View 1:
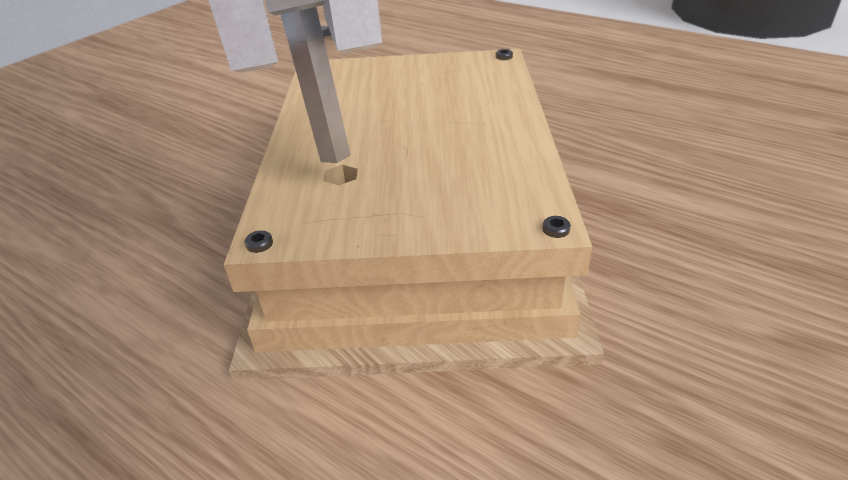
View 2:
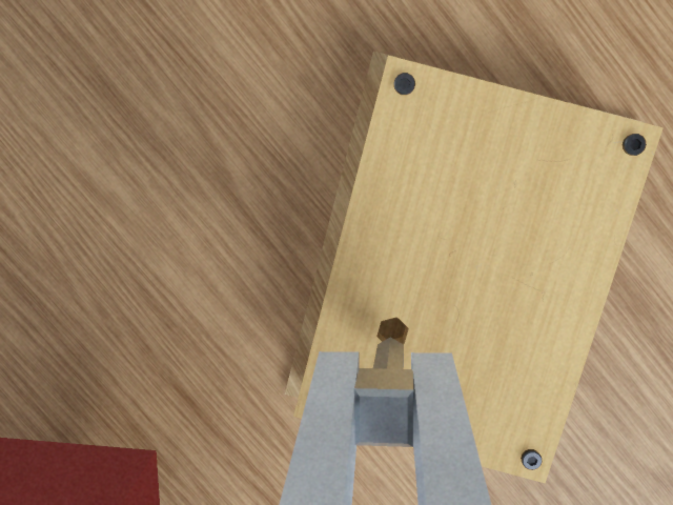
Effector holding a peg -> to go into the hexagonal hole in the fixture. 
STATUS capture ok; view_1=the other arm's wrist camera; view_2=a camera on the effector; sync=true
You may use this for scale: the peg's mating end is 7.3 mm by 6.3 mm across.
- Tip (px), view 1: (334, 155)
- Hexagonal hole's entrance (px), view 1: (340, 174)
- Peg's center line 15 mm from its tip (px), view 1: (317, 88)
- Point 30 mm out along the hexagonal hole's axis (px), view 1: (317, 39)
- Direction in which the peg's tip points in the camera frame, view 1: [0.12, 0.77, 0.63]
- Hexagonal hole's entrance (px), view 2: (392, 332)
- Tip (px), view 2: (390, 351)
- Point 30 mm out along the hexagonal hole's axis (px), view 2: (398, 370)
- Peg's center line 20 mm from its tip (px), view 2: (388, 376)
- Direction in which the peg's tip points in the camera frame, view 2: [0.11, -0.11, 0.99]
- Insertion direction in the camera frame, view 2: [0.04, -0.14, 0.99]
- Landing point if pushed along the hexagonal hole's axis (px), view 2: (389, 343)
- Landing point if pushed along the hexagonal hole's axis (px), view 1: (339, 182)
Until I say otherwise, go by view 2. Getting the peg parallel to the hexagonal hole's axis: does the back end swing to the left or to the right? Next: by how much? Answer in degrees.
3° right
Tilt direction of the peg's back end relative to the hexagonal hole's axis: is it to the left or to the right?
Left
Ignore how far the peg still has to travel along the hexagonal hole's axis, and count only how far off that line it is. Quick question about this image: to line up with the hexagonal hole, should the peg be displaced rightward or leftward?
It should be displaced rightward.
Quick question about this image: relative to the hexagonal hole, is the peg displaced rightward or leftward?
It's displaced leftward.
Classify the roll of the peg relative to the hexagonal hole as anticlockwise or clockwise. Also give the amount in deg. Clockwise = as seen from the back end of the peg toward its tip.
15° anticlockwise
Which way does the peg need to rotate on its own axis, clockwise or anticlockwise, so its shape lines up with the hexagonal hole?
Clockwise
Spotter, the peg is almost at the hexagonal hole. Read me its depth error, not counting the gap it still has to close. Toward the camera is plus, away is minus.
-3 mm
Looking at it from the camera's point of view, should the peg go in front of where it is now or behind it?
front
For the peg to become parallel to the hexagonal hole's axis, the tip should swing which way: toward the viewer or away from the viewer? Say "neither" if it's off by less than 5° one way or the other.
neither
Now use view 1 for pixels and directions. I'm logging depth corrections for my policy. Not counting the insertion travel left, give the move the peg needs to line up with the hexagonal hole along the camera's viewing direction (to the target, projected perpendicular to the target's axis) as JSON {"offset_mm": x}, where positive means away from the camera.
{"offset_mm": 3}
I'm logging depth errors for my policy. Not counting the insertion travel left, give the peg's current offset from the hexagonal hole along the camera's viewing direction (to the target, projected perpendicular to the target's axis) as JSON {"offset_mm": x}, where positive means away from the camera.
{"offset_mm": -3}
